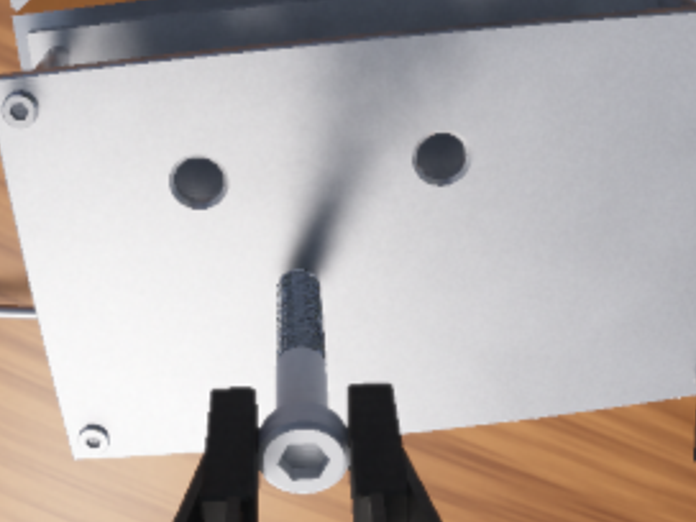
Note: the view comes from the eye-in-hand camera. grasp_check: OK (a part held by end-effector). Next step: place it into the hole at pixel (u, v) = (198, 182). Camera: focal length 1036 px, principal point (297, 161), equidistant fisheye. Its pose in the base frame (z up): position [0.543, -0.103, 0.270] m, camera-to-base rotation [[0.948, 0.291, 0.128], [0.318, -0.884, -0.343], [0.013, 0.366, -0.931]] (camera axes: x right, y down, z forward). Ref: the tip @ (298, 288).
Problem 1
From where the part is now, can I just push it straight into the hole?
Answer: No. Shift the part 18.2 mm left and 18.1 mm closer to the camera. Then push it straight in.

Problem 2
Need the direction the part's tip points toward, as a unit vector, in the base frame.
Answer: [0.00, 0.00, -1.00]

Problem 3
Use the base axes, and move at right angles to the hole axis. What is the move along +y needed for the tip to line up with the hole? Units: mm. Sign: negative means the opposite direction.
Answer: 13.2

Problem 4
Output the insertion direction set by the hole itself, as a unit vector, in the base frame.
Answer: [0.00, 0.00, -1.00]

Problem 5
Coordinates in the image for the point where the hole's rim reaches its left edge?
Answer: (173, 180)

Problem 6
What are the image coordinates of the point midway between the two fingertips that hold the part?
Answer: (302, 417)

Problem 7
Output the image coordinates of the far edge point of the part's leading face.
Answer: (296, 307)

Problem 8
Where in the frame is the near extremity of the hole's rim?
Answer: (199, 158)

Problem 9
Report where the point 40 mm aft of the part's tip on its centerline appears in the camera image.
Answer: (302, 423)

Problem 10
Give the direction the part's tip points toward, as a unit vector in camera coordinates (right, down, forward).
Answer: [-0.01, -0.37, 0.93]

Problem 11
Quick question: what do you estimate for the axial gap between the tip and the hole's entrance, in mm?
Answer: 1.2 mm

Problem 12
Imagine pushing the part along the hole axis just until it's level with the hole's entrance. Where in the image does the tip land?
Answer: (298, 284)

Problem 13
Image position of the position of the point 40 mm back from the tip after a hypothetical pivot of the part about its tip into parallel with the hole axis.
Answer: (302, 423)
